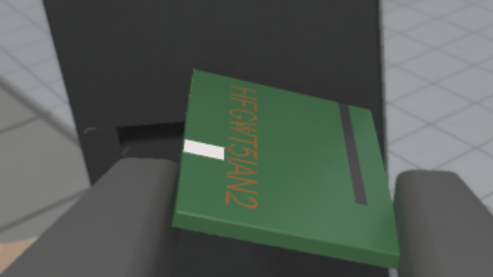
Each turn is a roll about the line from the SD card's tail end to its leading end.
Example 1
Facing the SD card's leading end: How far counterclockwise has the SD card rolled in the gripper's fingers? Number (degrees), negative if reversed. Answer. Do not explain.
13

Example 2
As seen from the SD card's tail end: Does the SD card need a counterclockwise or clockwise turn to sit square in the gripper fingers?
counterclockwise
